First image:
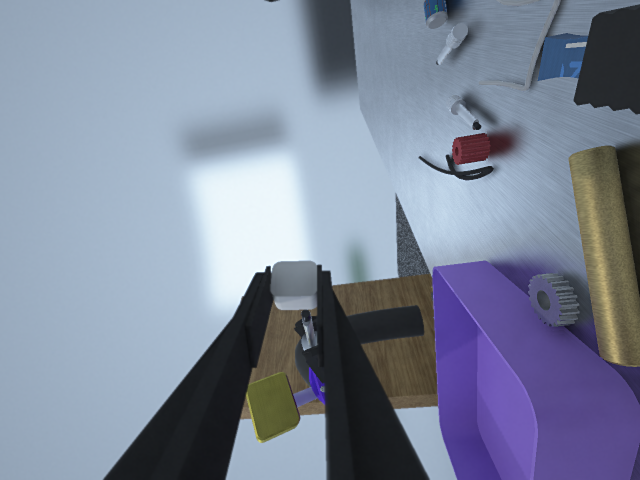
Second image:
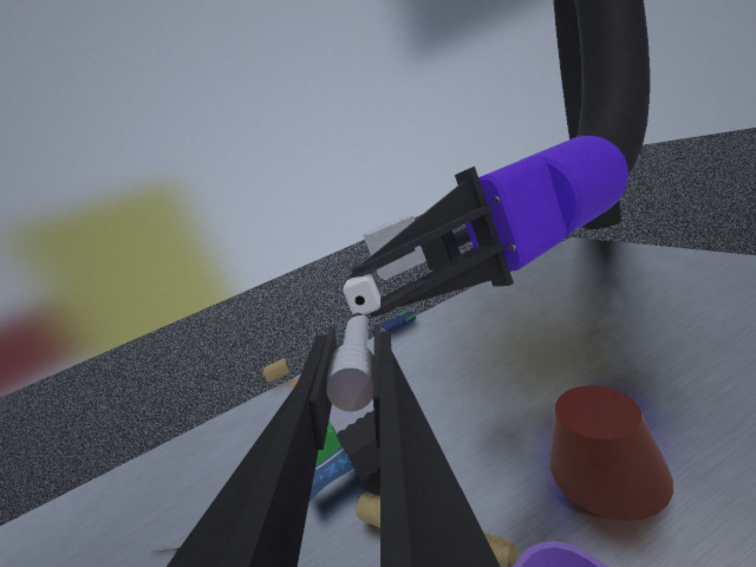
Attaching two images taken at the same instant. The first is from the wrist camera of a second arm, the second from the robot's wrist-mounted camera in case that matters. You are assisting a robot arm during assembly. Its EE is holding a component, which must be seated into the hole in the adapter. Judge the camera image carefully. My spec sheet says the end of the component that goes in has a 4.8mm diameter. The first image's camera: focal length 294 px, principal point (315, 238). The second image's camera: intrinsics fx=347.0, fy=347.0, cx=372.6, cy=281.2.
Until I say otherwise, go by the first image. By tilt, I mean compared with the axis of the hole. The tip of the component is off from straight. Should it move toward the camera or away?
toward

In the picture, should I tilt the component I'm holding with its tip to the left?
No

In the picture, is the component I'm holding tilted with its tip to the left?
Yes

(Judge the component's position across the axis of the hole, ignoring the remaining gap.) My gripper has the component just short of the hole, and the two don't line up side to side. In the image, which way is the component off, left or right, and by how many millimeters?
Right, 1.1 mm

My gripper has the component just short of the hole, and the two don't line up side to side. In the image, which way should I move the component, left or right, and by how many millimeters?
Left, 1.1 mm
